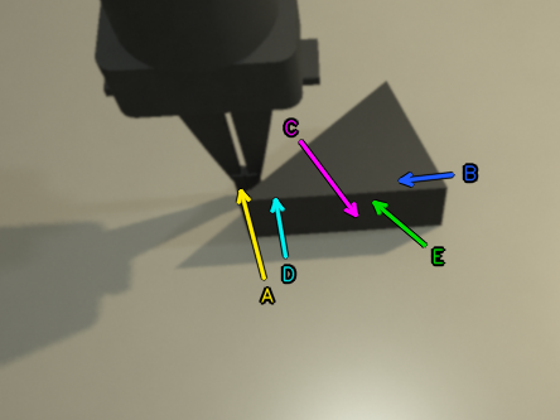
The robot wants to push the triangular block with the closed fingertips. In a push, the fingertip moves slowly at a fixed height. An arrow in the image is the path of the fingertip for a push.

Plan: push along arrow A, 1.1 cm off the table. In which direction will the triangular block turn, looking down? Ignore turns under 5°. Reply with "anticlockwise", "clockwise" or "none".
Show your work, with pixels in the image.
The push goes from (264, 278) to (241, 191).
In the image, it goes mostly up.
The center of mass is at (359, 175). Projected to the push's height, it's at (359, 185).
The push's line passes left of the center of mass.
Pushing up, left of the center of mass, turns it clockwise.
Answer: clockwise
